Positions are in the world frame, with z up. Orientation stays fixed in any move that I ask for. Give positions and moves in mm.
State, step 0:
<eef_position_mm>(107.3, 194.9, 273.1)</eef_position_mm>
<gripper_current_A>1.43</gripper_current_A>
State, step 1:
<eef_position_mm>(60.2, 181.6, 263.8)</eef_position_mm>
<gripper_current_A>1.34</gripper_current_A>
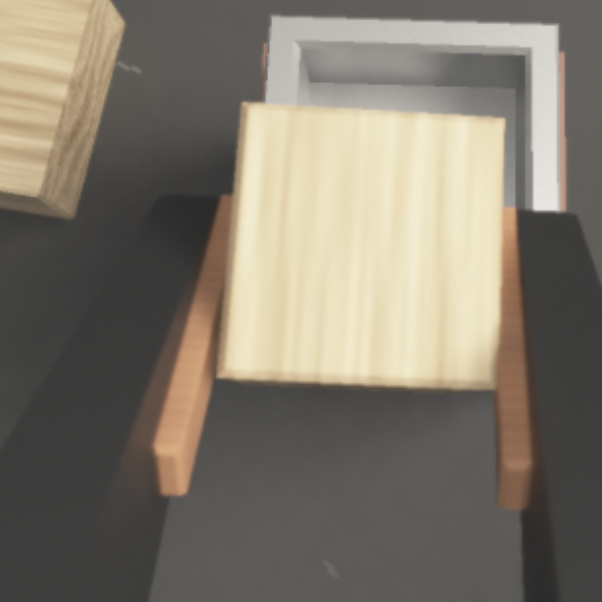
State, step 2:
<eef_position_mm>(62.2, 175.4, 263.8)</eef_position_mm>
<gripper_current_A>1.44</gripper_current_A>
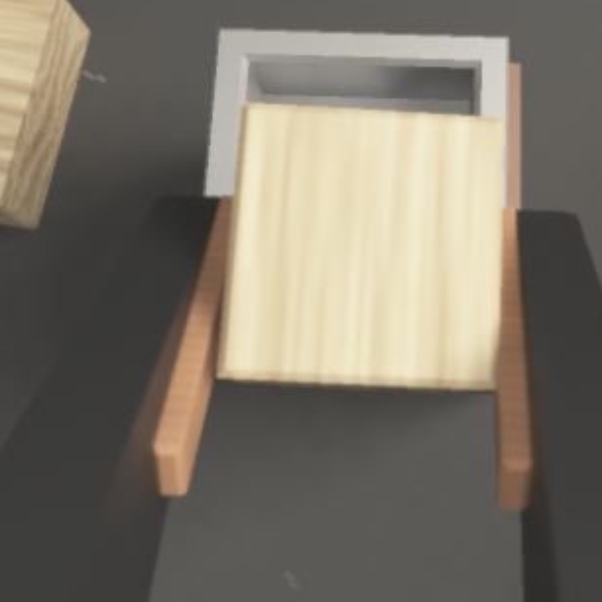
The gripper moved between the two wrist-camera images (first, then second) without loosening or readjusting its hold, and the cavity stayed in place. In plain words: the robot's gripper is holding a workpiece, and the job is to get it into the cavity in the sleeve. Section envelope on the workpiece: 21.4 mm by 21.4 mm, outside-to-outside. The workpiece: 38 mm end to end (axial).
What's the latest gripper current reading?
1.44 A

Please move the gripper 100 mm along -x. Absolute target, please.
(-37.8, 175.4, 263.8)

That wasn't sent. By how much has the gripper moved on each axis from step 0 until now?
(-45.1, -19.5, -9.3)
